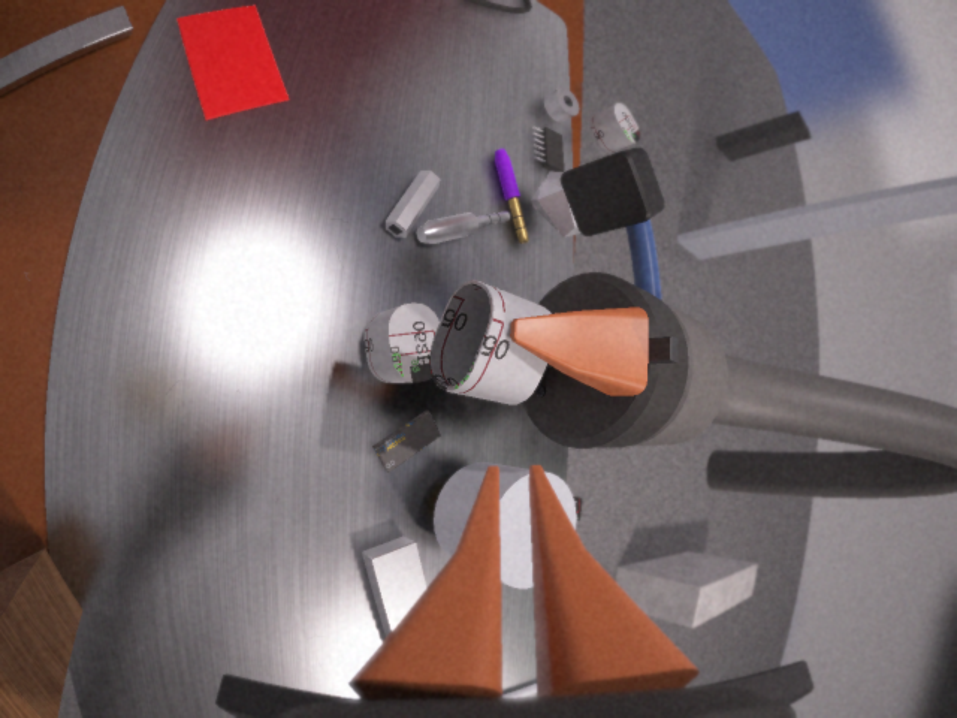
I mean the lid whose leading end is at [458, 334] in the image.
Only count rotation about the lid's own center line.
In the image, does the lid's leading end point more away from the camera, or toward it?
Toward
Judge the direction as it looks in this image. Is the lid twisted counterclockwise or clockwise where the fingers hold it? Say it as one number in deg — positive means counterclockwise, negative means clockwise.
-26.1
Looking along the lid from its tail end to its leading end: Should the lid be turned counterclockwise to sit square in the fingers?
No
